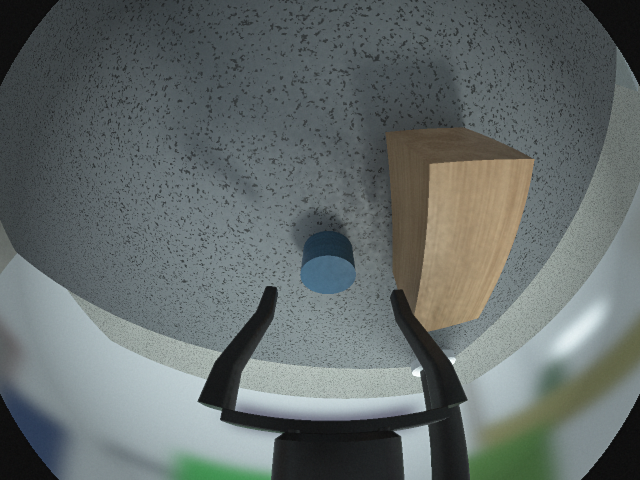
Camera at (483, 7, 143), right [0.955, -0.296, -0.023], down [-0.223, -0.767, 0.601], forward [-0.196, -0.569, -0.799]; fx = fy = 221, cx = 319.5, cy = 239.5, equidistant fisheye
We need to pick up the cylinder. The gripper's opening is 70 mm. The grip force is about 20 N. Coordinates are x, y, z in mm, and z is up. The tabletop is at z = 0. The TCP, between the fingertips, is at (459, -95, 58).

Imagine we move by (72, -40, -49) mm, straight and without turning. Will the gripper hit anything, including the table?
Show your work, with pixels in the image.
Path of the gripper's tip: (335, 294) to (424, 260)
Height above the table: 58 mm to 10 mm
After 7 mm, a finger hits the wooden block at (417, 303).
Answer: Yes.

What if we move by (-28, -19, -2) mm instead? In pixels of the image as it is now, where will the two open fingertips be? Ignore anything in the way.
(254, 311) and (352, 316)

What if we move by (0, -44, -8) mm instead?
(303, 318) and (392, 318)

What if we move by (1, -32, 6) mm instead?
(297, 326) and (395, 326)

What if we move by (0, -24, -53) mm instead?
(299, 261) and (380, 264)

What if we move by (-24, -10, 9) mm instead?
(249, 316) and (357, 321)

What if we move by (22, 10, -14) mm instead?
(308, 257) and (418, 259)

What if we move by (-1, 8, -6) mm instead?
(272, 276) and (387, 280)

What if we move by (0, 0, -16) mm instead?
(281, 272) and (386, 275)
